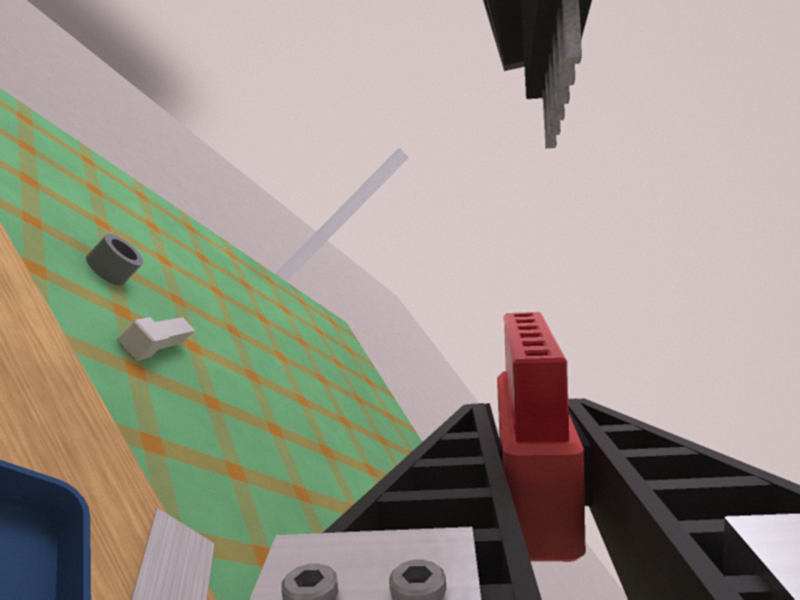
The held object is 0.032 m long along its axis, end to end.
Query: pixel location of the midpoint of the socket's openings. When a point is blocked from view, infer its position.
[529, 331]
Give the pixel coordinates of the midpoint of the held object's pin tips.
[560, 110]
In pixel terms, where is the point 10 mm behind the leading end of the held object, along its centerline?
[556, 36]
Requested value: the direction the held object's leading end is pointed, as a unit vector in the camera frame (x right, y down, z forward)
[0.02, 0.99, -0.13]
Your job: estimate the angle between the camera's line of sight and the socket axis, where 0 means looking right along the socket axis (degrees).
78°
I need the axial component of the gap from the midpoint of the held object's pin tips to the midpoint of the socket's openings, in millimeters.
28.6 mm
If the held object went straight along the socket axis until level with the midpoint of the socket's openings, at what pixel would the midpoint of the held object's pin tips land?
[566, 331]
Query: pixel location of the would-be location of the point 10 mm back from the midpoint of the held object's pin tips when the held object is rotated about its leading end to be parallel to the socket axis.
[558, 27]
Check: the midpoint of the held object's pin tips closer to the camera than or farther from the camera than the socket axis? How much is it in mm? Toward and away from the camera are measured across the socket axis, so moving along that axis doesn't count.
Closer, 0.7 mm
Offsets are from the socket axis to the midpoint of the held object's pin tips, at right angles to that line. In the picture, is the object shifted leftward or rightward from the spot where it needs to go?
It's shifted rightward.
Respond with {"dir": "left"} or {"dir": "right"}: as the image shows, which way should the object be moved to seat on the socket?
{"dir": "left"}
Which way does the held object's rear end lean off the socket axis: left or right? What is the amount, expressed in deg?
Left, 1°
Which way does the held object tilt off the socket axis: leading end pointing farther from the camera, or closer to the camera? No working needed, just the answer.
Closer
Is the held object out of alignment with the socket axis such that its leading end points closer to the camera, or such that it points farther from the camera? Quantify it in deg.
Closer, 16°
